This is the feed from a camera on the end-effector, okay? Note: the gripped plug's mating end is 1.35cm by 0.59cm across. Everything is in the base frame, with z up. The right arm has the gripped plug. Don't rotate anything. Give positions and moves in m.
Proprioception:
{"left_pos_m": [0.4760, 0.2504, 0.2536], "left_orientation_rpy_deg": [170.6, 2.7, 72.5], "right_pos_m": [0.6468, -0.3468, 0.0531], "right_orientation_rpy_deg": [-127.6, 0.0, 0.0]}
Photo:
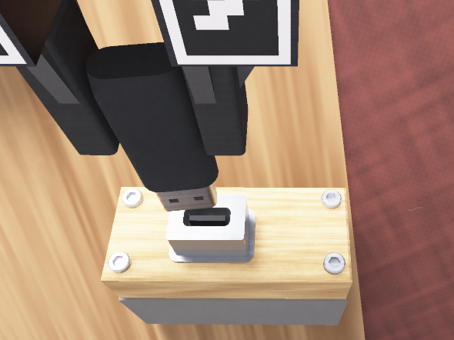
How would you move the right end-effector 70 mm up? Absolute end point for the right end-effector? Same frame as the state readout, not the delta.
[0.6468, -0.3468, 0.1231]
